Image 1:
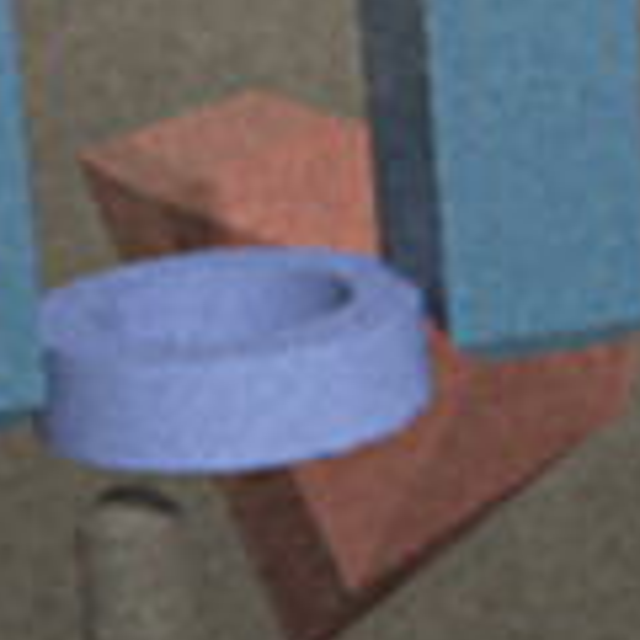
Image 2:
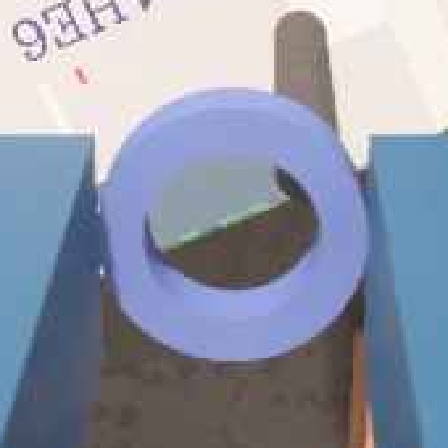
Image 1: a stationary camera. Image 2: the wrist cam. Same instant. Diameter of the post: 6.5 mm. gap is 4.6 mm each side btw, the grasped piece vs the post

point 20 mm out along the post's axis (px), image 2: (315, 258)
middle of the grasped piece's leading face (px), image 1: (232, 409)
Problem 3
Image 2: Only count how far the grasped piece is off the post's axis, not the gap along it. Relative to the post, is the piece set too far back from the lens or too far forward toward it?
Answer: Too far back from the lens, 2.0 mm.
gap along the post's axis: 3.5 mm
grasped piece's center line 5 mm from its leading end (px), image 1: (225, 330)
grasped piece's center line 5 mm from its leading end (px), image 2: (232, 231)
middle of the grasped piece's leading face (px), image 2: (233, 211)
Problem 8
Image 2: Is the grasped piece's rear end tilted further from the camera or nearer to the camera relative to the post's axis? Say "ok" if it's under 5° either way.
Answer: ok
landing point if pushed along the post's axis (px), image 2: (234, 198)
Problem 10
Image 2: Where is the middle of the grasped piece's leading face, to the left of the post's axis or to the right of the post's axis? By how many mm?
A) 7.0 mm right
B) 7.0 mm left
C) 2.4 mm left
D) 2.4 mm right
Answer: B
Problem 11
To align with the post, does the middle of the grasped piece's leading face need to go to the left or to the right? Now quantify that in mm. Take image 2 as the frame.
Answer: right, 7.0 mm
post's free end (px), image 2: (309, 177)
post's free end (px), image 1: (126, 493)
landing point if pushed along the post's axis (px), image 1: (237, 465)
